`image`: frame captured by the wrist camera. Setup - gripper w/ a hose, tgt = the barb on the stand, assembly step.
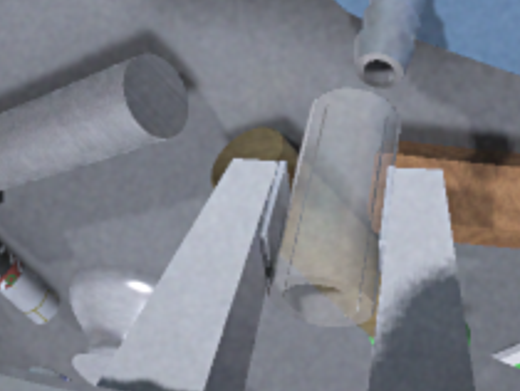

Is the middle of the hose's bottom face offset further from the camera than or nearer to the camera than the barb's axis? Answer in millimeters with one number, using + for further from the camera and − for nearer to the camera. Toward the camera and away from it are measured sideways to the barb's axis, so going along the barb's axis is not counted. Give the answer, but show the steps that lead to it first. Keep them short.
Leading end at (355, 117), barb at (379, 71)
Gap along the axis ≈ 2.4 mm
Pushed straight on, it lands at (358, 105)
Its miss has a component of 38.6 px further from the camera
Scale that way ≈ 4.66 px/mm
Offset = 38.6 / 4.66 = 8.3 mm
Answer: +8.3
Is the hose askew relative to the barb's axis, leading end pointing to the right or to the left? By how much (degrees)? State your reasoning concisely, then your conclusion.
Leading end at (355, 117)
30 mm back along its center line: (322, 292)
If it were straight, that would be at (311, 287)
The difference has a component of 12.0 px to the right
At about 8.17 px/mm, that's 12.0 / 8.17 = 1.5 mm
Its tail end leans asin(1.5 / 30) = 3° that way, so its leading end points to the left
Answer: 3° left
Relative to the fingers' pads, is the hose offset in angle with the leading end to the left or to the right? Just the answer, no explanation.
Right
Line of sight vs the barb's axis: 45°
